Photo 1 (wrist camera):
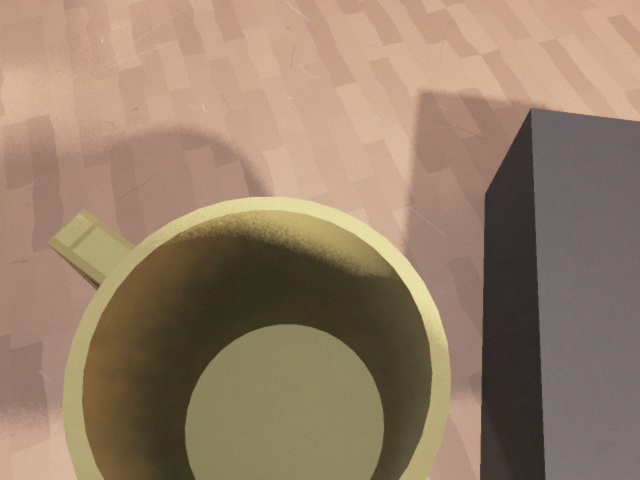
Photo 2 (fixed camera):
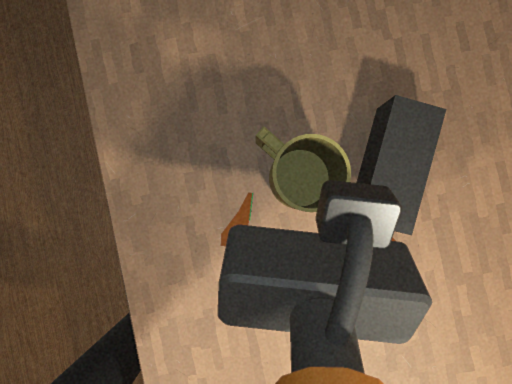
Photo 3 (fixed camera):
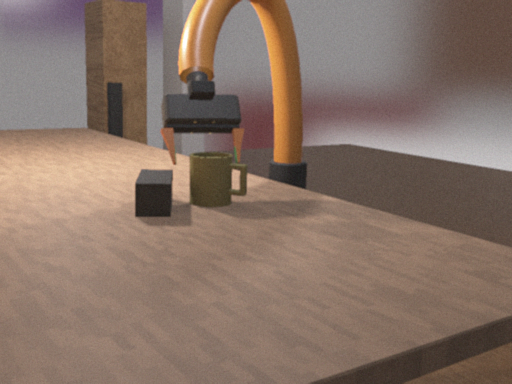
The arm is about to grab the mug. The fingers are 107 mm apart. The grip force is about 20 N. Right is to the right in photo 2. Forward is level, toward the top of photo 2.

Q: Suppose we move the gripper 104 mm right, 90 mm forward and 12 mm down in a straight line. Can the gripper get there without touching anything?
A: No.
